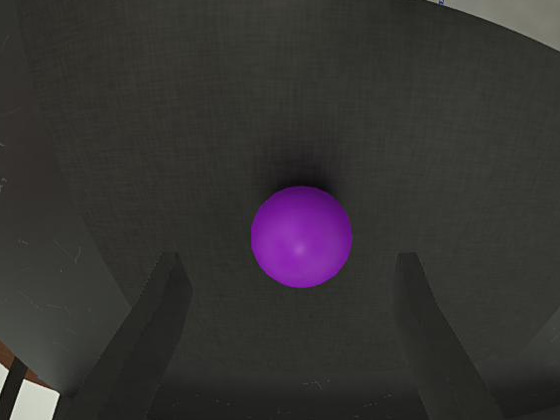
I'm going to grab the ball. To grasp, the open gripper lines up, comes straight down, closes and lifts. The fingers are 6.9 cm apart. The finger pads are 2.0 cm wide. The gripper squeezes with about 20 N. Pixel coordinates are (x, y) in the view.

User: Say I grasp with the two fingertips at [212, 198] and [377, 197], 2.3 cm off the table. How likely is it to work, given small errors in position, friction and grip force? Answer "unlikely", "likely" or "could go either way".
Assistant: could go either way
